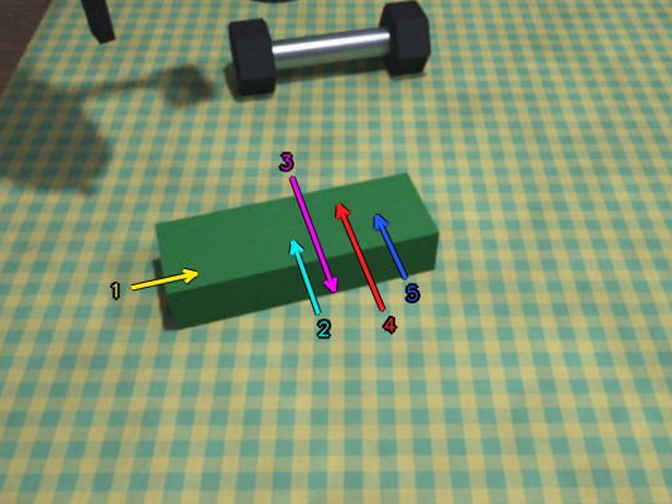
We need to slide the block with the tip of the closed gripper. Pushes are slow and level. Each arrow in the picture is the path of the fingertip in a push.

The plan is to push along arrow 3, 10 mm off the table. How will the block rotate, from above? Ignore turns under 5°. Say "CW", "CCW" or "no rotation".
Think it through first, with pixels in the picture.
The push goes from [292, 178] to [333, 290].
In the picture, it goes mostly down.
The center of mass is at [298, 247]. Projected to the push's height, it's at [298, 255].
The push's line passes right of the center of mass.
Pushing down, right of the center of mass, turns it clockwise.
Answer: CW
